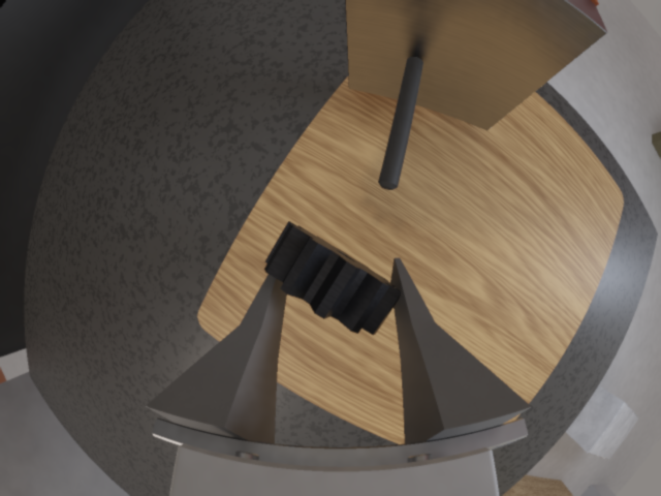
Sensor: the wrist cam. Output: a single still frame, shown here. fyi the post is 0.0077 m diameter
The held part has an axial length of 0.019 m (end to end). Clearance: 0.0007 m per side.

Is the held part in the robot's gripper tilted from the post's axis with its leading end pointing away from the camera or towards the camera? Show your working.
If it were straight, the held part would be seen about 94° from end-on
It's seen about 93° from end-on
Its back end leans 94 - 93 = 1° towards the camera, so its leading end points away from the camera
Answer: away

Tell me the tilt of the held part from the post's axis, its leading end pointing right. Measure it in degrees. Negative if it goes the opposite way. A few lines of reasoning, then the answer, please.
Leading end at (346, 256)
10 mm back along its center line: (332, 277)
If it were straight, that would be at (339, 280)
The difference has a component of 7.4 px left
At about 2.53 px/mm, that's 7.4 / 2.53 = 2.9 mm
Its back end leans asin(2.9 / 10) = 17° that way, so its leading end points right
Answer: 17
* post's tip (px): (386, 188)
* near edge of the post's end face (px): (387, 187)
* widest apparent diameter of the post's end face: 12 px
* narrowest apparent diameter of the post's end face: 3 px
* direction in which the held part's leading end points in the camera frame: [0.53, -0.85, -0.05]
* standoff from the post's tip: 29.0 mm
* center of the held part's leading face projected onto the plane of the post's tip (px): (364, 185)
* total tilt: 17°
